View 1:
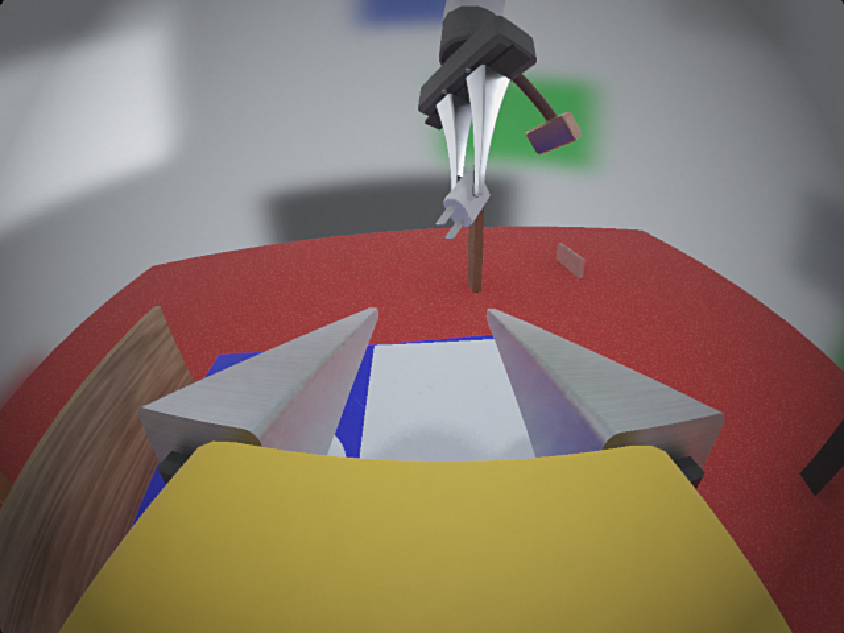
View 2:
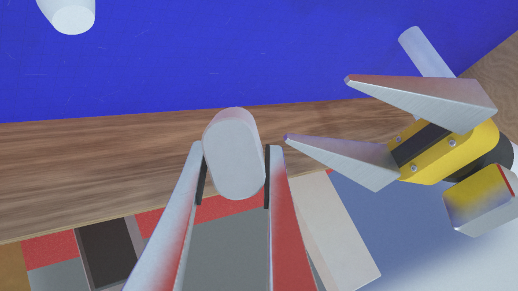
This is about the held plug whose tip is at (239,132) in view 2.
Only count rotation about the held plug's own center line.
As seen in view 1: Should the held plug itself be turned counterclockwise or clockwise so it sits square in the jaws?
Counterclockwise
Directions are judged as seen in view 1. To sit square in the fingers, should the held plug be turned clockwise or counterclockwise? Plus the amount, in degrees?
Counterclockwise, 19°
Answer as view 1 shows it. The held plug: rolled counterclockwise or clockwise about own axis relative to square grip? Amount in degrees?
Clockwise, 19°
